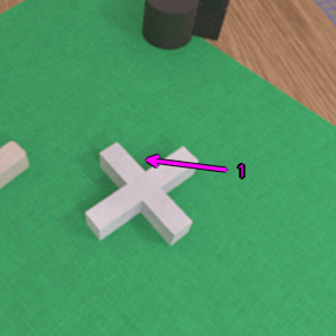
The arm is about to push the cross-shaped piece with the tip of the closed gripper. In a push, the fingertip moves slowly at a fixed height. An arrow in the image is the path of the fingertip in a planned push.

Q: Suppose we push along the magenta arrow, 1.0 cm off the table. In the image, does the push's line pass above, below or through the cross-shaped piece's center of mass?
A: Above it

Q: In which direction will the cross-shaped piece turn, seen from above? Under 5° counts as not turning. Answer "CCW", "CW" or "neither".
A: CCW
